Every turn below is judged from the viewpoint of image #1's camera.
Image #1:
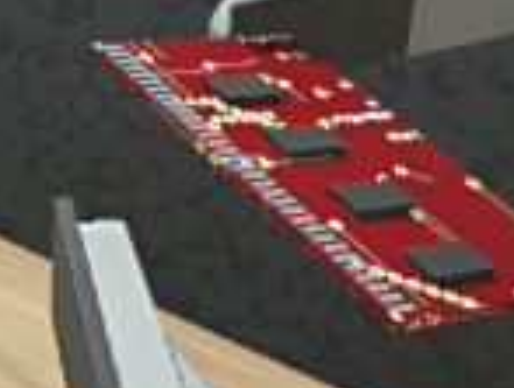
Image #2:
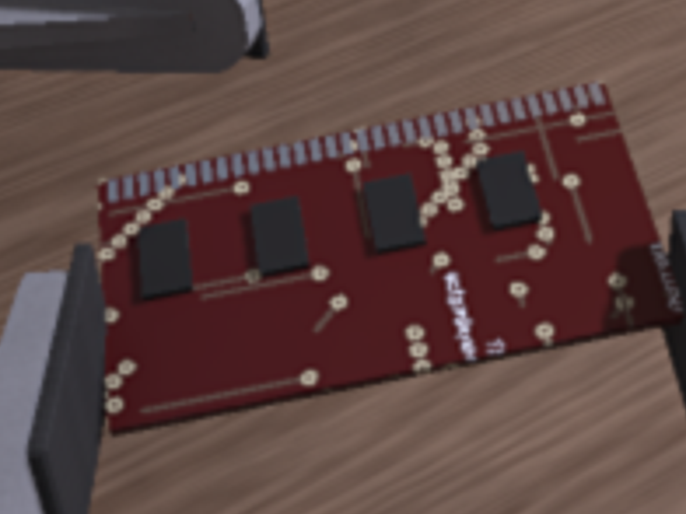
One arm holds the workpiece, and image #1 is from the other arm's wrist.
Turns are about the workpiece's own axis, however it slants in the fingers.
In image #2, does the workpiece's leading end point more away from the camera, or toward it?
Away
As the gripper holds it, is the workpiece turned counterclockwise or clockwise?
Clockwise
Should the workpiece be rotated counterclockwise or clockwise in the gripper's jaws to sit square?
Counterclockwise
